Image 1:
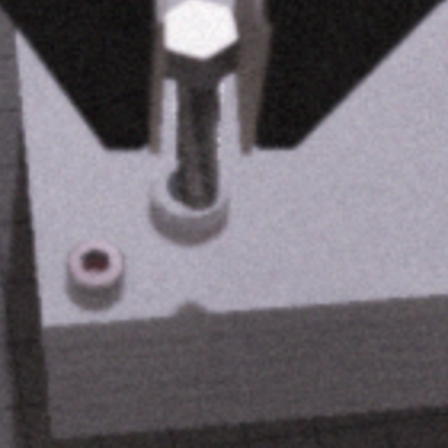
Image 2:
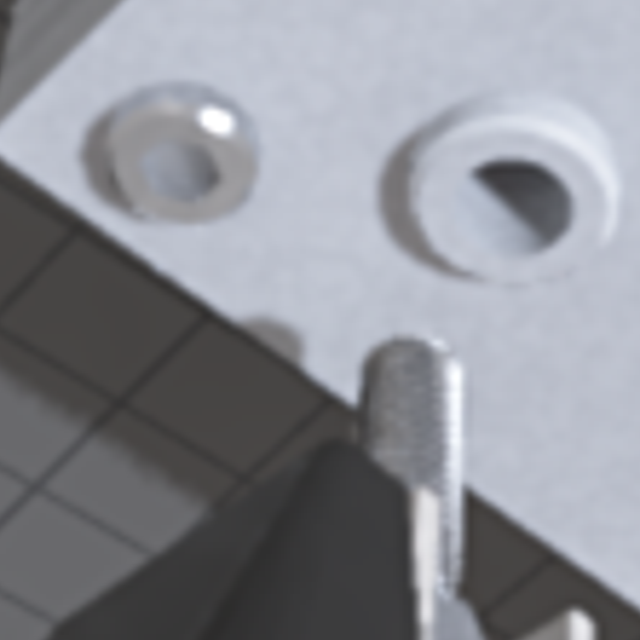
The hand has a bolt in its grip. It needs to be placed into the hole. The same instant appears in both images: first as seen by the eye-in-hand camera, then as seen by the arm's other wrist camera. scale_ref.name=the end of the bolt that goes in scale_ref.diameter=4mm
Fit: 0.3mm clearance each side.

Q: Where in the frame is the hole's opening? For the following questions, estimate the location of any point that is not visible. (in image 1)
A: (190, 185)
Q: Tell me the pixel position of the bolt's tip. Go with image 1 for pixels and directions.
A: (198, 195)
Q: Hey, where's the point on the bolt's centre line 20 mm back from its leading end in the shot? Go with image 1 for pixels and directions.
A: (198, 28)
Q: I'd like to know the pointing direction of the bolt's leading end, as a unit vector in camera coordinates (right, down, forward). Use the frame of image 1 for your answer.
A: [0.03, 0.44, 0.90]
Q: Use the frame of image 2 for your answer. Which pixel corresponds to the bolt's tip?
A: (412, 374)
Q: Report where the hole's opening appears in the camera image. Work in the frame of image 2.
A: (513, 208)
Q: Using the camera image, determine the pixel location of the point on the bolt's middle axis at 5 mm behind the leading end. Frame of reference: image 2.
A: (408, 452)
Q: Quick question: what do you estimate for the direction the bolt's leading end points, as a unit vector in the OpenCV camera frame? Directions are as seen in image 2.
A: [-0.03, -0.67, 0.74]
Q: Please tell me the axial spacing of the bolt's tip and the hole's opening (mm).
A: 5.5 mm
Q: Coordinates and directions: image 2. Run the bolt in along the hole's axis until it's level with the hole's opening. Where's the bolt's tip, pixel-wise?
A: (420, 280)
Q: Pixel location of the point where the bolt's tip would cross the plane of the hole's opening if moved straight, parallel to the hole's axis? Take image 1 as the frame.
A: (194, 229)
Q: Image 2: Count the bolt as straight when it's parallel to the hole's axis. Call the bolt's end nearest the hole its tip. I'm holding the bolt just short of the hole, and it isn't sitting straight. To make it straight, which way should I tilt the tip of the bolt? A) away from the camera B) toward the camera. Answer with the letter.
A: B
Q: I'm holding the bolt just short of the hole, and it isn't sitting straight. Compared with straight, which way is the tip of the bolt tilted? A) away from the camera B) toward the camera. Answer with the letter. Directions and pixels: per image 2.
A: A
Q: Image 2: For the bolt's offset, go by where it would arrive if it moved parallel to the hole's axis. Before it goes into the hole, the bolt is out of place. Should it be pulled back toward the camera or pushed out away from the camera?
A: Pulled back
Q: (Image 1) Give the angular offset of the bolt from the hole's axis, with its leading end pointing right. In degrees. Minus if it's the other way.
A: +4
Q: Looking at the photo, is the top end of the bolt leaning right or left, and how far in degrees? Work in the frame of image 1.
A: Left, 4°
